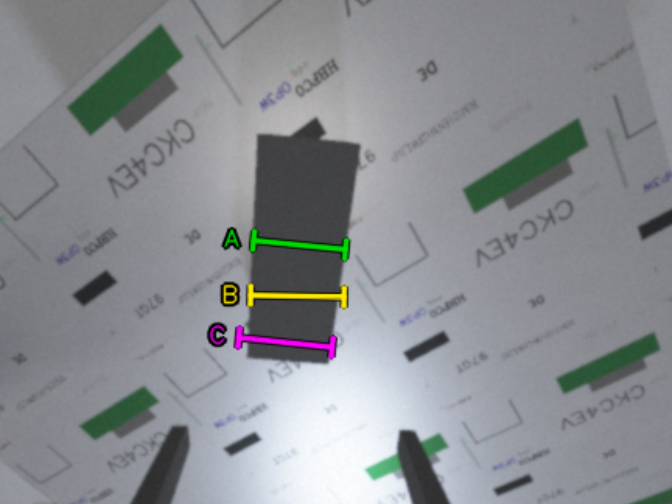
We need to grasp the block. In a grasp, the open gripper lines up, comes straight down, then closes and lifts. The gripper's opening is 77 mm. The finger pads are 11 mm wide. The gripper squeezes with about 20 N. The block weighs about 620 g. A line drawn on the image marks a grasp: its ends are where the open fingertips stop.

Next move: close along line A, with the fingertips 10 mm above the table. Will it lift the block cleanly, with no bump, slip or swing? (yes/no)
yes
